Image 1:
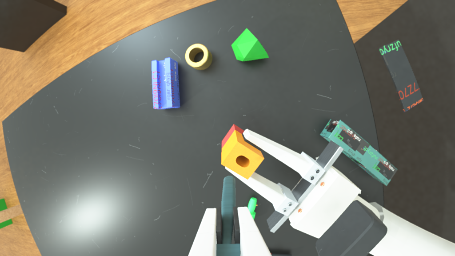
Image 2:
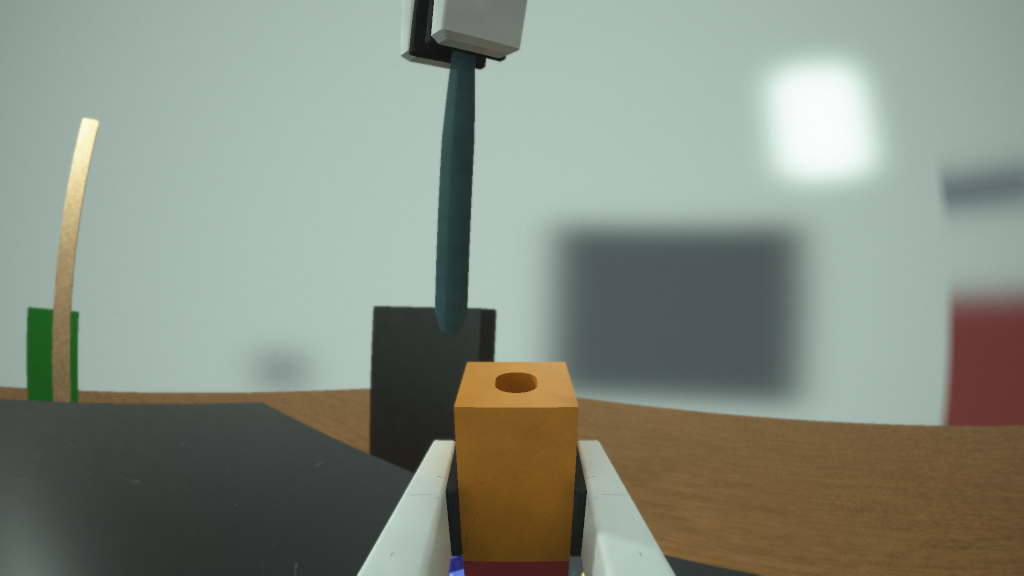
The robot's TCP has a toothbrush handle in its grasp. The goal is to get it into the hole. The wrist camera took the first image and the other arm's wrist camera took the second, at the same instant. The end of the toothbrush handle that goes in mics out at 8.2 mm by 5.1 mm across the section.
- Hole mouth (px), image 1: [242, 161]
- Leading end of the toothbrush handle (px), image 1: [229, 177]
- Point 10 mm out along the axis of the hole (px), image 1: [244, 166]
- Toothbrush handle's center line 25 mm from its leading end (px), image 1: [228, 192]
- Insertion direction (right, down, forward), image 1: [-0.03, -0.23, 0.97]
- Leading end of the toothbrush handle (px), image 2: [450, 331]
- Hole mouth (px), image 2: [516, 382]
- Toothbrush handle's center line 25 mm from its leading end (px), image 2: [454, 207]
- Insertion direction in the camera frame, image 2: [0.00, 0.99, 0.17]
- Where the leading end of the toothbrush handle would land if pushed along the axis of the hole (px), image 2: [451, 375]
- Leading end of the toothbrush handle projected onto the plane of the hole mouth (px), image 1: [229, 172]
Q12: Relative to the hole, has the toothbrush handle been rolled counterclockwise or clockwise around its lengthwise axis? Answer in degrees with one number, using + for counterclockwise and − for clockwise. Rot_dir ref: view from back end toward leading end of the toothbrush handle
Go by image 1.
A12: 36
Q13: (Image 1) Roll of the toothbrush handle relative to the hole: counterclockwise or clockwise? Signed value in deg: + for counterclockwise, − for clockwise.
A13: 36
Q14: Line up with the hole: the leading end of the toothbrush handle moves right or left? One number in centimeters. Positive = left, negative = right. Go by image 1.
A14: -1.16
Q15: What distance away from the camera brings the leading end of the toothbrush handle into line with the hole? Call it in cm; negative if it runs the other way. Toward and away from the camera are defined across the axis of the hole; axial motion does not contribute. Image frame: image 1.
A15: -0.76
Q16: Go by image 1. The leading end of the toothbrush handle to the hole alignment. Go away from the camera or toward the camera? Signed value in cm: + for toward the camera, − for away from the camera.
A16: 0.76
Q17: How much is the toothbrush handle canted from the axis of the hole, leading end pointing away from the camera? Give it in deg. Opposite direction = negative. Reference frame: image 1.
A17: 5
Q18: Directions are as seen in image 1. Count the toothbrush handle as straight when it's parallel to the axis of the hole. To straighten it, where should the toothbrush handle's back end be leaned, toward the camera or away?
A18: It should be leaned away from the camera.
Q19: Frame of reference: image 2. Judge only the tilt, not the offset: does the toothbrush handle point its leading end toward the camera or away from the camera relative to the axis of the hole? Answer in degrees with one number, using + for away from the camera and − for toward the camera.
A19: -4
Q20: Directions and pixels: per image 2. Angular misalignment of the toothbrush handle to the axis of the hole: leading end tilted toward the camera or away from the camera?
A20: Toward
